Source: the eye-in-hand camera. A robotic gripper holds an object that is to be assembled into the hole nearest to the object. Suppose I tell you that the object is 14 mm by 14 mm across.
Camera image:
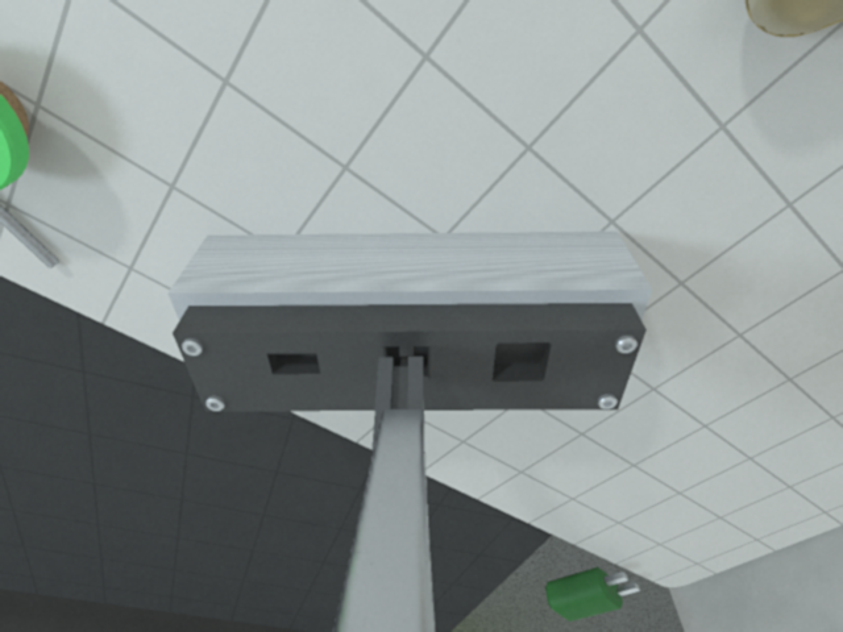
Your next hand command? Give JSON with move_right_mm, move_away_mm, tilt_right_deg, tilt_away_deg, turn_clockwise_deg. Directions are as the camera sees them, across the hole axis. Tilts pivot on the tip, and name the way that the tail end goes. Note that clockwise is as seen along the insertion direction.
{"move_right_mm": 1.7, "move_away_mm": 2.7, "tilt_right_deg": -1, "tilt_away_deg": -3, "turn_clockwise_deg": 1}

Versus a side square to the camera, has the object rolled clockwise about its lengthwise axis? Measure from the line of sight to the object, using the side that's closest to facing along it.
No

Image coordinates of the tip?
(401, 371)

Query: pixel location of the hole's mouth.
(407, 363)

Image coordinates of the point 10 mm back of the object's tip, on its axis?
(401, 395)

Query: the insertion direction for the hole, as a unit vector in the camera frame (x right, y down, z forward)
[0.01, -0.63, 0.78]

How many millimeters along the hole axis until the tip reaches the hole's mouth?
6.8 mm

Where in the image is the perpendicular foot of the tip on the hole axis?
(406, 377)

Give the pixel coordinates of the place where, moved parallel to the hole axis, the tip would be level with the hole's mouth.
(402, 357)
